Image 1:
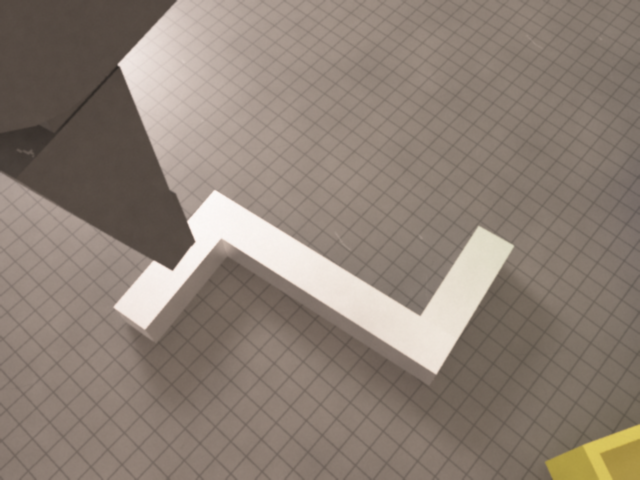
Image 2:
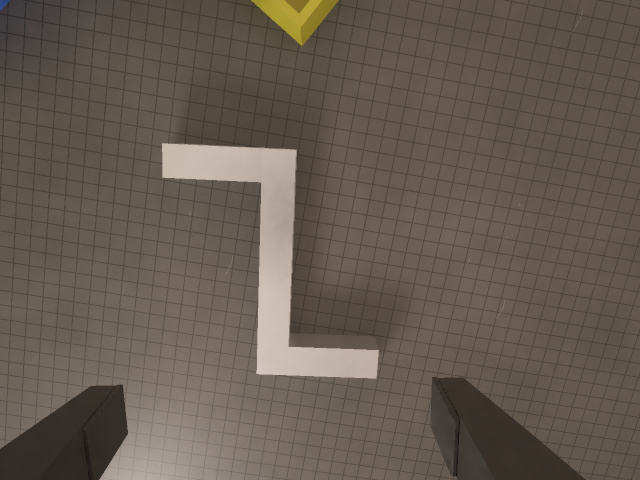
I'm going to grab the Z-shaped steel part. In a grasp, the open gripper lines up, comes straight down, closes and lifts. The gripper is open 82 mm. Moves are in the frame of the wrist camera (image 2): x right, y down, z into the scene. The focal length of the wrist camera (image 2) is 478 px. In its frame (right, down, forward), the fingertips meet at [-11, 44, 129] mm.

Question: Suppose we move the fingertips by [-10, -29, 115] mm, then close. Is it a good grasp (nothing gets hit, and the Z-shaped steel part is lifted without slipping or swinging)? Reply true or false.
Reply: false

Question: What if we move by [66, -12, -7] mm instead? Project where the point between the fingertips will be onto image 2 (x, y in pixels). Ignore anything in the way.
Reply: [534, 366]

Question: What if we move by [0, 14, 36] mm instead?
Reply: [288, 408]

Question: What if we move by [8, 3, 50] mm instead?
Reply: [312, 366]
